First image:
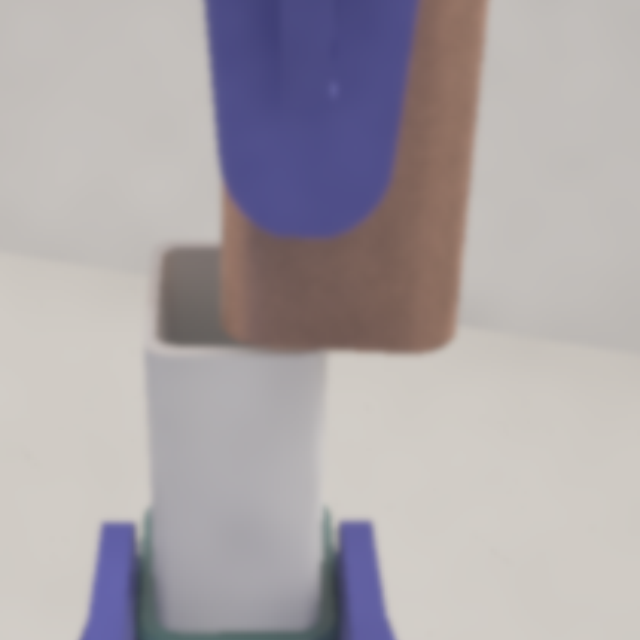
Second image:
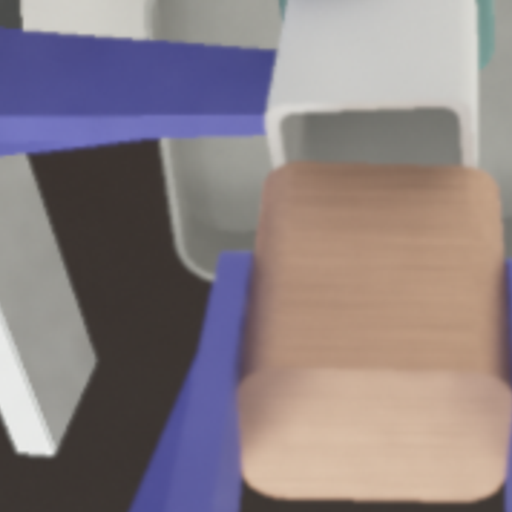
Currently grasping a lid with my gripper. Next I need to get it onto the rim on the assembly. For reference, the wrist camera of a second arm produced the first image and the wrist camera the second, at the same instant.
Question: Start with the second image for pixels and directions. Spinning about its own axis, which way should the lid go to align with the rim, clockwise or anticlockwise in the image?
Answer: It should go anticlockwise.

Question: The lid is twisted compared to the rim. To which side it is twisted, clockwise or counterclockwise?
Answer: Clockwise

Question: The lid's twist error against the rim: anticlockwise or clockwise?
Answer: The twist error is clockwise.

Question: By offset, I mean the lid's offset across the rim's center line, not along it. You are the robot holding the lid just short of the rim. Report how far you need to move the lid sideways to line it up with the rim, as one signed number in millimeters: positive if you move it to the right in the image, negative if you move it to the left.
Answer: -1.2 mm

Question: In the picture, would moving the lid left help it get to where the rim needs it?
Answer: Yes

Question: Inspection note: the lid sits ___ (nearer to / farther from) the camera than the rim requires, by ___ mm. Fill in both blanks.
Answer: Farther from, 7.7 mm

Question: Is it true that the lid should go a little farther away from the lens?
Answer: No

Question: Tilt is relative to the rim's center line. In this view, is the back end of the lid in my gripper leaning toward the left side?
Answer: No

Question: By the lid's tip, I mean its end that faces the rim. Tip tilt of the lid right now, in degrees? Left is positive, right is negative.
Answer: +2°

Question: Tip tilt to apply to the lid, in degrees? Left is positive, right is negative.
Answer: -2°
